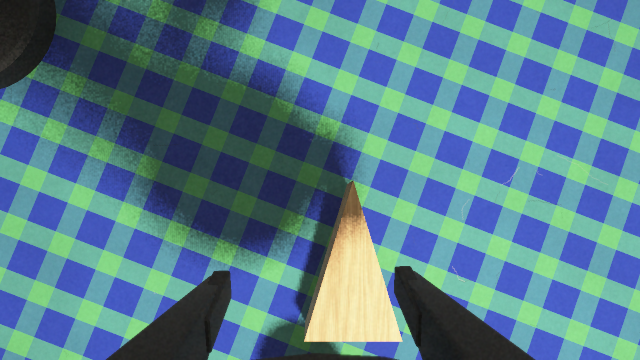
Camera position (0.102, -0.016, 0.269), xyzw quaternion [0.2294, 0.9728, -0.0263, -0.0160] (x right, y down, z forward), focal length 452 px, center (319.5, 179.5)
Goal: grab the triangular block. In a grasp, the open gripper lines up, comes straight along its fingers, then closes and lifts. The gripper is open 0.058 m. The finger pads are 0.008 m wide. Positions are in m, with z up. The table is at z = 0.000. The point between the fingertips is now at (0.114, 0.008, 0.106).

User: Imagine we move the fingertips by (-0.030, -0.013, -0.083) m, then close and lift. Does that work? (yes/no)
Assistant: yes

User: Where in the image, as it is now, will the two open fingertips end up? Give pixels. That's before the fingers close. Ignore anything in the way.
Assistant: (297, 210) and (404, 208)

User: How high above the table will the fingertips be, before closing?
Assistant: 0.023 m
